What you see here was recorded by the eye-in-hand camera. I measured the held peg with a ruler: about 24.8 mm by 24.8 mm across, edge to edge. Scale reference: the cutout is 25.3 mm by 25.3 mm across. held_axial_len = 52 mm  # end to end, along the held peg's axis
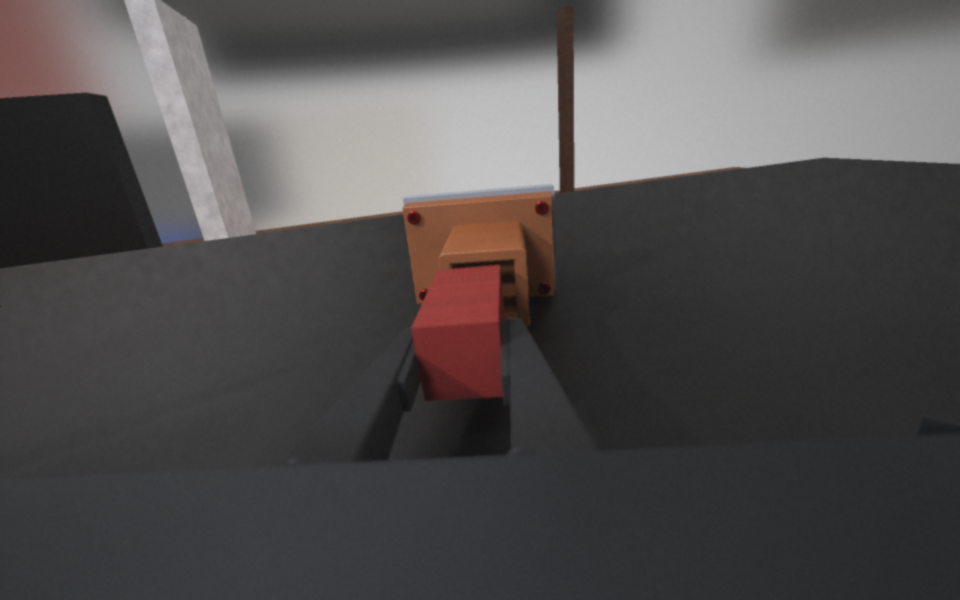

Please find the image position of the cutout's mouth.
[485, 292]
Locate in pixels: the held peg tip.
[471, 296]
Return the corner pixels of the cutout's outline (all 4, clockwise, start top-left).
[451, 265], [514, 261], [517, 318], [458, 322]
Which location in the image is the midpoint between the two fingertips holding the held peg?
[465, 334]
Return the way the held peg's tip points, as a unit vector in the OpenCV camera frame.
[0.05, -0.38, 0.92]
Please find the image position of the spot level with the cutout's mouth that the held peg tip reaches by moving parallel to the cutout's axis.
[472, 292]
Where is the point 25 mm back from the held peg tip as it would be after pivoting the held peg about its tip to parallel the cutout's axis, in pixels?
[467, 323]
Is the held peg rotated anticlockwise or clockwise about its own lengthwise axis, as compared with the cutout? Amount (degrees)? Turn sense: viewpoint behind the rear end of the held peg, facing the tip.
1.1° anticlockwise
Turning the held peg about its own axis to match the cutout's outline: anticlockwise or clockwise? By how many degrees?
1.1° clockwise
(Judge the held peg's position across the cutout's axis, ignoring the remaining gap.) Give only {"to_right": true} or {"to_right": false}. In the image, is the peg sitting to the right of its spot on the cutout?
{"to_right": false}
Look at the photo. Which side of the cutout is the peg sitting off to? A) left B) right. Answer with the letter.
A
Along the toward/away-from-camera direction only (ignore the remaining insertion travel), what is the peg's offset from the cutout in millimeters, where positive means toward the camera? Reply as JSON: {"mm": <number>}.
{"mm": -0.8}
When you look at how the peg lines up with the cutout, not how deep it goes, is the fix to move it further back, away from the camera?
No
